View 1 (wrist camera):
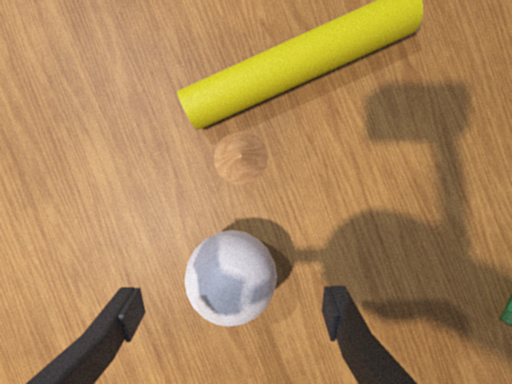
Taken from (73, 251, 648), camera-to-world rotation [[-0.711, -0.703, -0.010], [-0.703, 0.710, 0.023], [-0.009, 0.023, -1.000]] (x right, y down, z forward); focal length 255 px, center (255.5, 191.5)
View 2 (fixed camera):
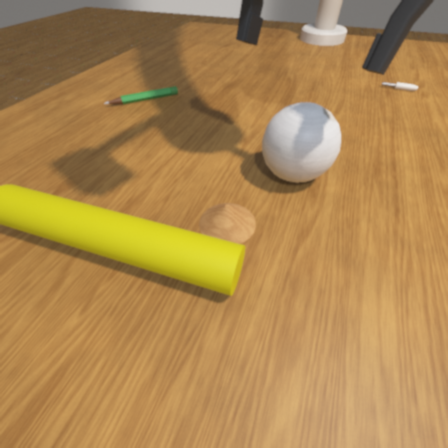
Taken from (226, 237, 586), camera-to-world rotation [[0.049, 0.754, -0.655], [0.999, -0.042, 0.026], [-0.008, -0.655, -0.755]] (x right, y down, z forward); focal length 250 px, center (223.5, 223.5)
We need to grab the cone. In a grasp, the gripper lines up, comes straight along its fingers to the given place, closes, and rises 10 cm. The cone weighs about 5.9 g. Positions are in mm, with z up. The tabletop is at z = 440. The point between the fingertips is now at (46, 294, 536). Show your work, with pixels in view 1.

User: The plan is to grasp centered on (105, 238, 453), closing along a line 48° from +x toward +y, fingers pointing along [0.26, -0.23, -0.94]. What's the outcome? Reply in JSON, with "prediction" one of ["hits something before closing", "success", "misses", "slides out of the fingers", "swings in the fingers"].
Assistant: Open fingertips: (187, 147) and (291, 141)
Their height above the table: 13 mm
Way in: clear.
The fingers overlap it by 8 mm from their tips.
They meet a corner or a slope.
That's too steep for friction to hold.
Answer: {"prediction": "slides out of the fingers"}
